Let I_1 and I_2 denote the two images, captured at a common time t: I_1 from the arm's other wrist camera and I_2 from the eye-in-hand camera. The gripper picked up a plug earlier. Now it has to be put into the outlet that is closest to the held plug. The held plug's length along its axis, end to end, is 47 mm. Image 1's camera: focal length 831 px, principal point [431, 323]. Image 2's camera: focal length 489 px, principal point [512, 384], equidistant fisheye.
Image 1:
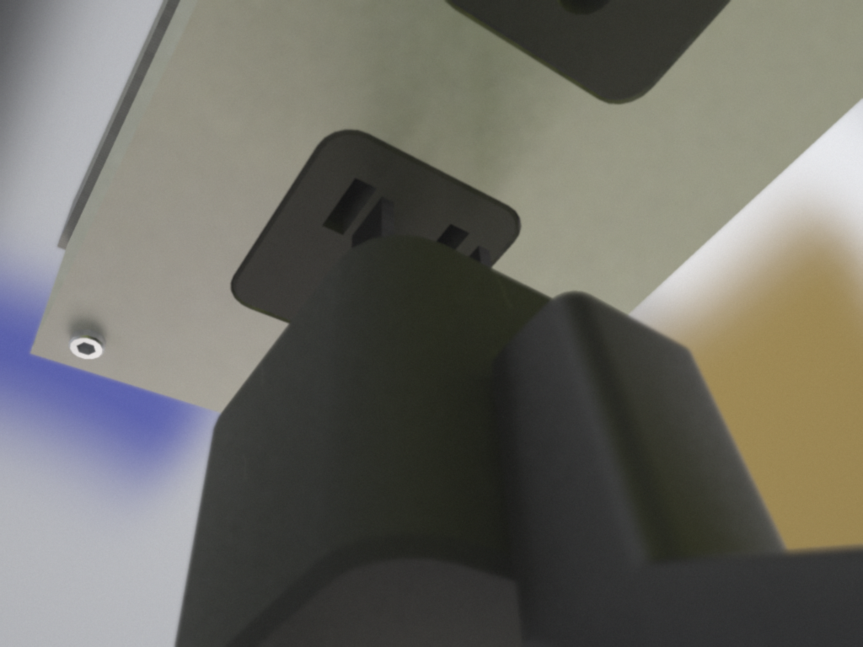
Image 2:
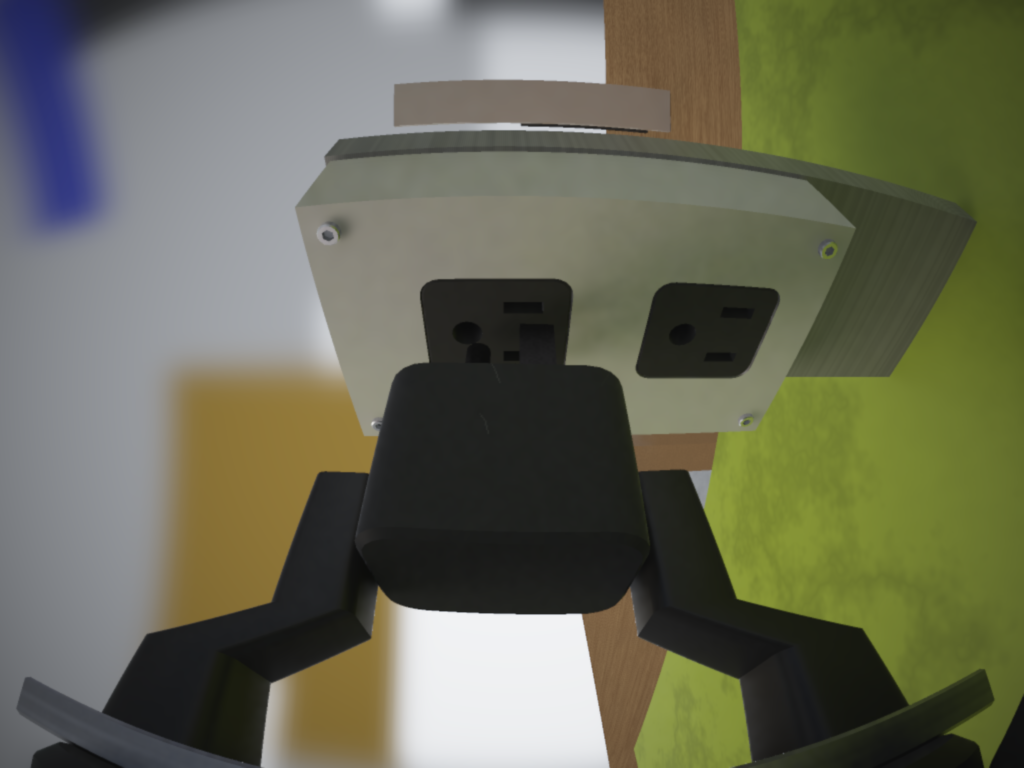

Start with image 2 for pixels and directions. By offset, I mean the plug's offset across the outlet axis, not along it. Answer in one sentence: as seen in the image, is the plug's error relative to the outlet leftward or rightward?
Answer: Its error is rightward.

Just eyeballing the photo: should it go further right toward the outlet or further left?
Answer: It should go further left.

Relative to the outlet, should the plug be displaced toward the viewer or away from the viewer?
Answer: Toward the viewer

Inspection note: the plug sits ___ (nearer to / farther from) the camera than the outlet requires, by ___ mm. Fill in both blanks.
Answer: Farther from, 1.5 mm

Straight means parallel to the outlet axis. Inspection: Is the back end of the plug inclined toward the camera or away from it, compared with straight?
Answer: The back end is inclined 2° toward the camera.

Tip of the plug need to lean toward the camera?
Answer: Yes

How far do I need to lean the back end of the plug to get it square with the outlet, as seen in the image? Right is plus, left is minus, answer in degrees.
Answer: 2°

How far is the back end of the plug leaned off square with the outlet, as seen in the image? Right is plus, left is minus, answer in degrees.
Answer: -2°
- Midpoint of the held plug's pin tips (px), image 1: [397, 270]
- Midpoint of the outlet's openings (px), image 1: [374, 259]
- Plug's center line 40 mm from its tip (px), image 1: [403, 596]
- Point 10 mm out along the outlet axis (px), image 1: [377, 317]
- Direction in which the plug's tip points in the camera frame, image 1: [-0.04, -0.71, 0.70]
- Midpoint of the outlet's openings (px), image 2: [496, 333]
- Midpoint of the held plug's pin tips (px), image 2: [508, 350]
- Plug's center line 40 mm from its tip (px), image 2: [503, 537]
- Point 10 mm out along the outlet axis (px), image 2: [496, 368]
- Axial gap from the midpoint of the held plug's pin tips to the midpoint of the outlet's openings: 3.6 mm
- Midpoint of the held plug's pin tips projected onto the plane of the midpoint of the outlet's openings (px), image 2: [508, 338]
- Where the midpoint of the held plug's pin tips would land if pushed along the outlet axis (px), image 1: [395, 250]
